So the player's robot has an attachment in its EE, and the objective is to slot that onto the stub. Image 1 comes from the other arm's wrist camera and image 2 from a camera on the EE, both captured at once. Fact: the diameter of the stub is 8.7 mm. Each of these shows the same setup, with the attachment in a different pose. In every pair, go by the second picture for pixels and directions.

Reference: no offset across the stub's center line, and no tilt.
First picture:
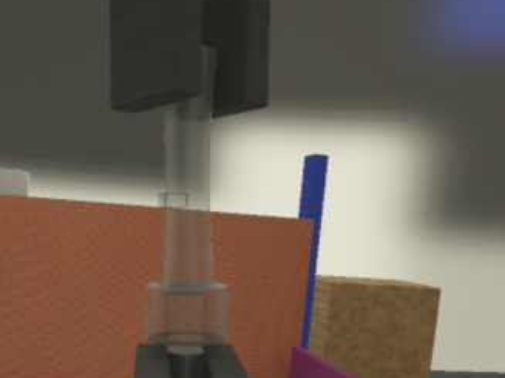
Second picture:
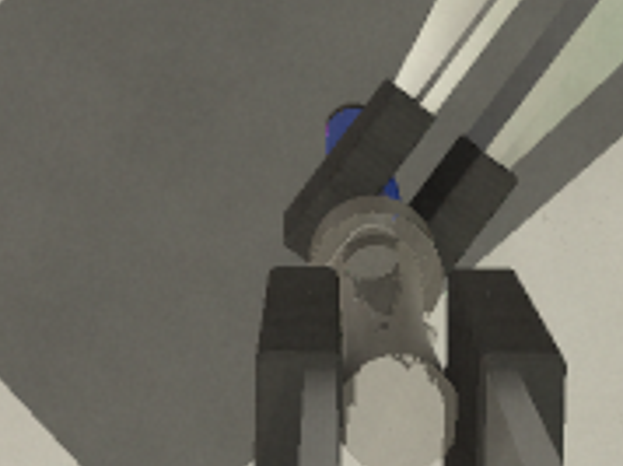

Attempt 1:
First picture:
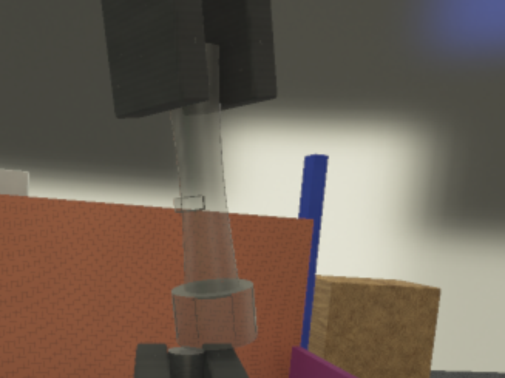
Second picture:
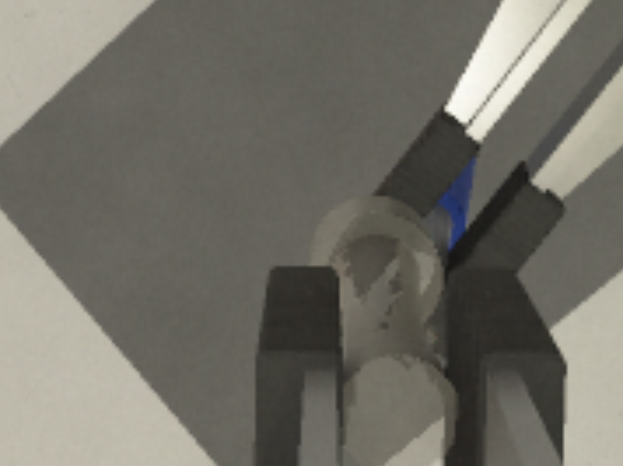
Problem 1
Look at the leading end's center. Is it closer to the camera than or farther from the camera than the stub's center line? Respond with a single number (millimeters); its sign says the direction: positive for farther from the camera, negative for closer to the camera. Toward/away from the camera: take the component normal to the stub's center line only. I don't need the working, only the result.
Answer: -1.9
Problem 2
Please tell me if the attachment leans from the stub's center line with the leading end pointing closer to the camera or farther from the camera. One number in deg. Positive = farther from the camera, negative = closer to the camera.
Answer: 3
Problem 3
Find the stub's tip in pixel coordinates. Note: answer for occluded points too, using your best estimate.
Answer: (414, 278)
